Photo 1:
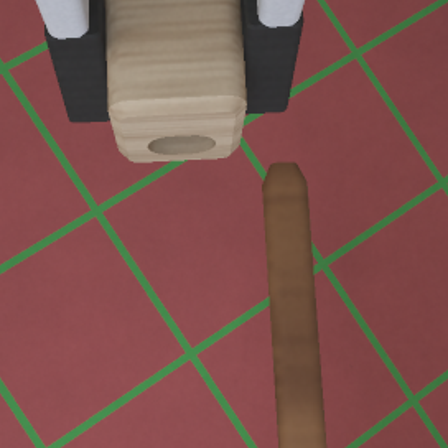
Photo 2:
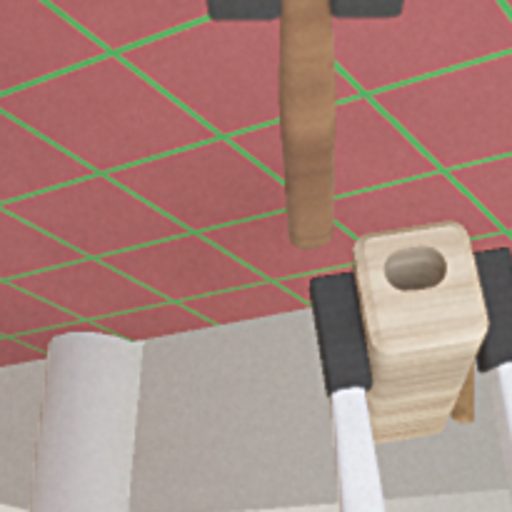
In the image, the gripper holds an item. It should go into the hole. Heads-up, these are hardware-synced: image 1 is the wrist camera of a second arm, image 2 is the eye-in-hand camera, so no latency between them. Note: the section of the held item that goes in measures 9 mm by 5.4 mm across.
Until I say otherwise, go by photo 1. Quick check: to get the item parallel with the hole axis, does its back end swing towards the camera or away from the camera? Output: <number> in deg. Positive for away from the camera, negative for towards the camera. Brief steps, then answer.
If it were straight, the item would be seen about 71° from end-on
It's seen about 71° from end-on
Its back end leans 71 - 71 = 0°
So: 0
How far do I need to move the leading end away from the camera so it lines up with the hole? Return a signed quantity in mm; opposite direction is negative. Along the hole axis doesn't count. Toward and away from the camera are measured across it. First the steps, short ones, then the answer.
Photo 1: leading end at (283, 164), hole at (181, 145)
Photo 2: leading end at (310, 241), hole at (415, 268)
Let g be the gap along the axis, d the offset away from photo 1's camera, and s the offset to the right in photo 1
s ≈ 19.4 mm
In photo 1 it looks 4.9 mm out along the axis: 0.93 g + 0.36 d - 0.03 s = 4.9
In photo 2 it looks 1.0 mm out along the axis: 0.38 g + 0.83 d - 0.41 s = 1.0
Solving: g = 2.1 mm, d = 9.8 mm
So: -9.8
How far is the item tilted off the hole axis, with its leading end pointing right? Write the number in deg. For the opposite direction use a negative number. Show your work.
Leading end at (283, 164)
50 mm back along its center line: (300, 417)
If it were straight, that would be at (300, 417)
The difference has a component of 0.0 px right
At about 5.34 px/mm, that's 0.0 / 5.34 = 0.0 mm
Its back end leans asin(0.0 / 50) = 0° that way
So: 0
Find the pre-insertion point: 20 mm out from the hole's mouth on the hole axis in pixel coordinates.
(186, 248)
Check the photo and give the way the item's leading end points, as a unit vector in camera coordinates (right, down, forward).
[-0.04, -0.99, 0.15]
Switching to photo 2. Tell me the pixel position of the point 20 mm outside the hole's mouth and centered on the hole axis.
(424, 228)
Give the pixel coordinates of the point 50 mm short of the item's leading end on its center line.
(308, 118)
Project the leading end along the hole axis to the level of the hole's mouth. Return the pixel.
(310, 245)
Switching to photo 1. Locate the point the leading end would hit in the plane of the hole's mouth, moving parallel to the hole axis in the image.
(282, 155)
